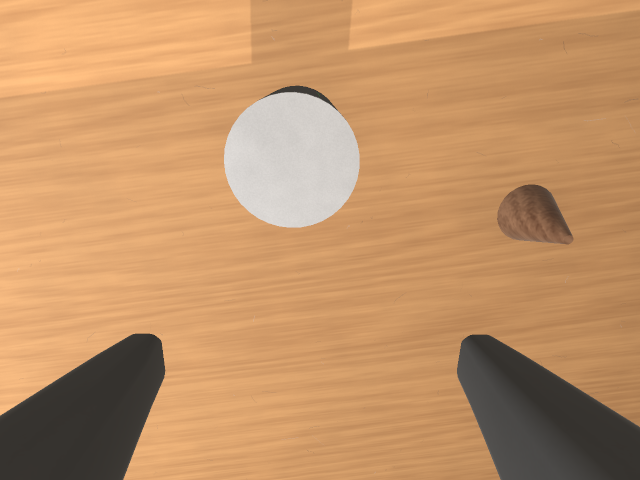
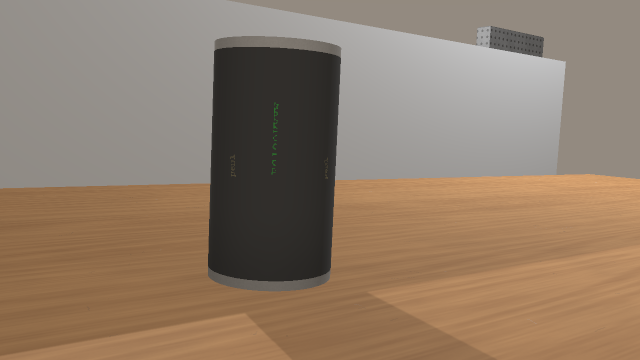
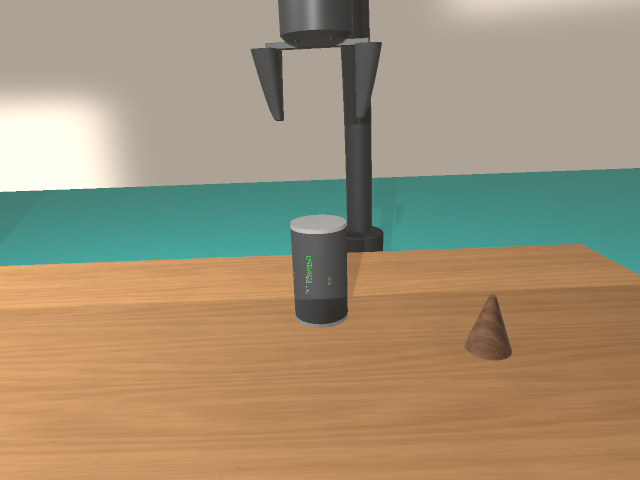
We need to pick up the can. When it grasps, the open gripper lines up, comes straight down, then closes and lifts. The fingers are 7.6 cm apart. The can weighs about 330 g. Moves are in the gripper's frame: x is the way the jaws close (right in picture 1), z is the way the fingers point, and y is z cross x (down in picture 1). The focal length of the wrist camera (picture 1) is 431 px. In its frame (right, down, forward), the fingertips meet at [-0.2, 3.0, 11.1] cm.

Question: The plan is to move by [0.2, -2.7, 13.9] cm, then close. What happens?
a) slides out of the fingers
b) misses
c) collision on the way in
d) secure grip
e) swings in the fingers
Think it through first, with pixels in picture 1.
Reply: Open fingertips: [243, 153] and [385, 156]
Their height above the table: 10.0 cm
Way in: a finger hits the can at [227, 172].
Answer: c

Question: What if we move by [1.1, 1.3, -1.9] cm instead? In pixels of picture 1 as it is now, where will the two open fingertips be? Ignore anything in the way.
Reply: [194, 455] and [526, 453]

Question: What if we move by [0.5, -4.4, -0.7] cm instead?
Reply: [153, 194] and [522, 199]
